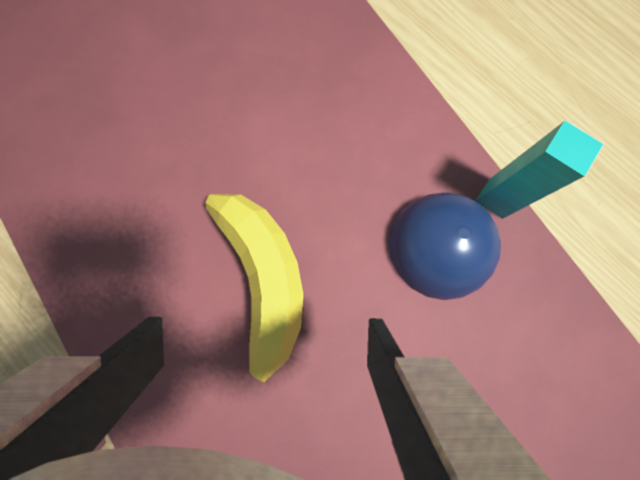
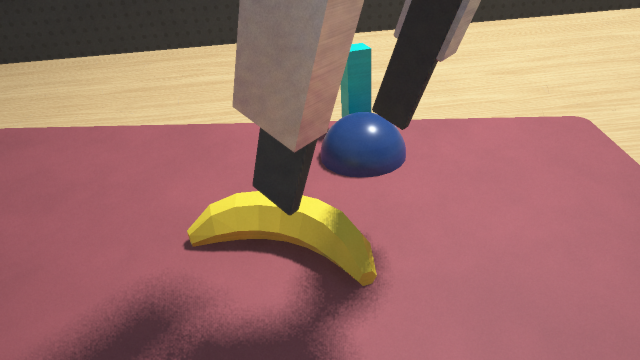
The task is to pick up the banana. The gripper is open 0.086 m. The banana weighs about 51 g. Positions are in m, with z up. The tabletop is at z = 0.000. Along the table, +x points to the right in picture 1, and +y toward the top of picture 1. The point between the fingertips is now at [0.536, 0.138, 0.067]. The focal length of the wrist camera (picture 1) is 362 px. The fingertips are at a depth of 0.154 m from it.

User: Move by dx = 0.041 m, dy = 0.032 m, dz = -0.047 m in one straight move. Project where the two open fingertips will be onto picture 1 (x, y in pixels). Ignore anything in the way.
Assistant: [273, 277] and [422, 279]

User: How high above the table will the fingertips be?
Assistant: 0.020 m

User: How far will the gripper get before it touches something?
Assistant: About 0.061 m
